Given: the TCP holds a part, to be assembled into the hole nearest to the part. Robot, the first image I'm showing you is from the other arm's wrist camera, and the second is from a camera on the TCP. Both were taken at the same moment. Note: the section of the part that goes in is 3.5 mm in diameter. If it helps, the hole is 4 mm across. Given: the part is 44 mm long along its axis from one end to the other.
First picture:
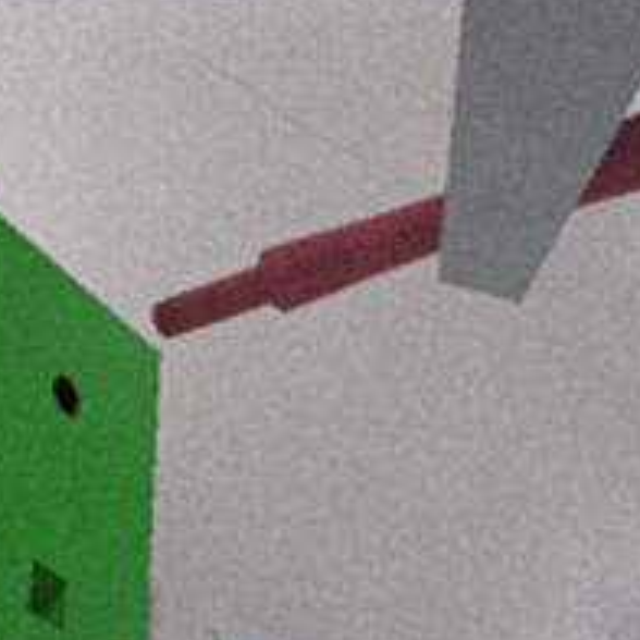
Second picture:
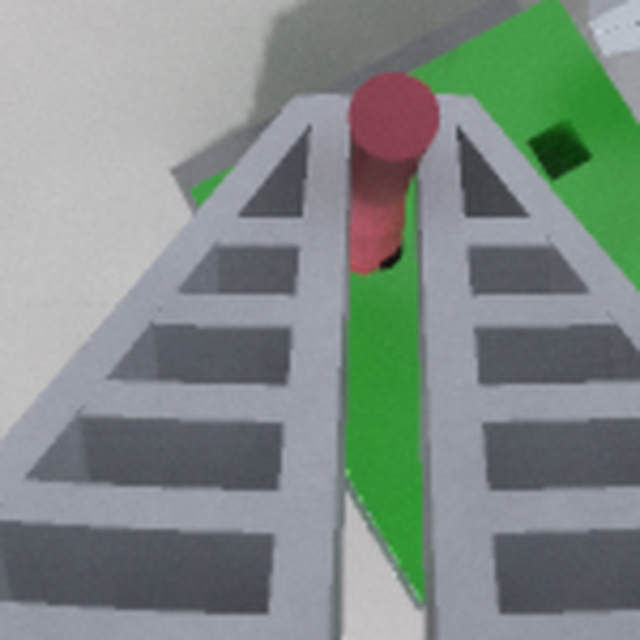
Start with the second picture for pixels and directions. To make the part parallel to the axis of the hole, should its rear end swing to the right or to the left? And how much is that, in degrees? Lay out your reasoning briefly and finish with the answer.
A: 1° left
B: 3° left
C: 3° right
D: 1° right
Tip at [362, 255]
30 mm back along its center line: [382, 171]
If it were straight, that would be at [357, 171]
The difference has a component of 24.5 px to the right
At about 14.47 px/mm, that's 24.5 / 14.47 = 1.7 mm
Its rear end leans asin(1.7 / 30) = 3° that way, so its tip points to the left
Final answer: B
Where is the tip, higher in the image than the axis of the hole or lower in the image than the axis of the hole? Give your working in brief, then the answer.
Tip at [362, 255], hole at [381, 249]
Gap along the axis ≈ 11.6 mm
Pushed straight in, it lands at [364, 279]
Its miss has a component of 30.5 px toward the bottom of the picture
Scale that way ≈ 10.23 px/mm
Offset = 30.5 / 10.23 = 3.0 mm
Final answer: Lower
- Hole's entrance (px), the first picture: [66, 395]
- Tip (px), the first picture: [162, 320]
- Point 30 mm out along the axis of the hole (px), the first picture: [371, 287]
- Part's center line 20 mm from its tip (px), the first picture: [373, 246]
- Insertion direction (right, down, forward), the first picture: [-0.74, 0.30, 0.60]
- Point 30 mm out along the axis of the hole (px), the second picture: [381, 171]
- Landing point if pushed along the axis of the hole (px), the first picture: [57, 360]
